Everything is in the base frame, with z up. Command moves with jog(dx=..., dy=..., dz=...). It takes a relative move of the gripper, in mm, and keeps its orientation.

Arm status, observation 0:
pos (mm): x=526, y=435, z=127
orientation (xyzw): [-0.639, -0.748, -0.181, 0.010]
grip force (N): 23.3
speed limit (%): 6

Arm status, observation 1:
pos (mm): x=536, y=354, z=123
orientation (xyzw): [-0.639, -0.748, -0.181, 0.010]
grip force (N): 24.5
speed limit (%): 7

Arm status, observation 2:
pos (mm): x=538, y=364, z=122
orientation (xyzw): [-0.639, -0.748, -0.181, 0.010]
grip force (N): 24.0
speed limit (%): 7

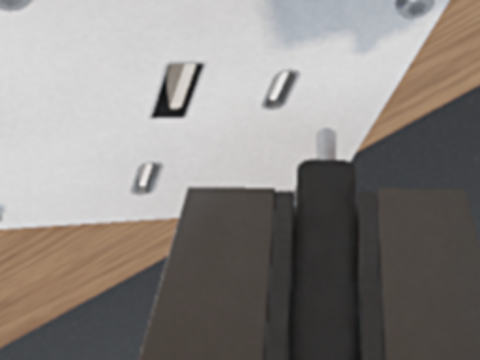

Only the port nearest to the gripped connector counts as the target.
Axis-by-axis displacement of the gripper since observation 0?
x=12, y=-71, z=-5
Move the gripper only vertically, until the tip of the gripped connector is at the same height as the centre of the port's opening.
jog(dx=0, dy=0, dz=-13)
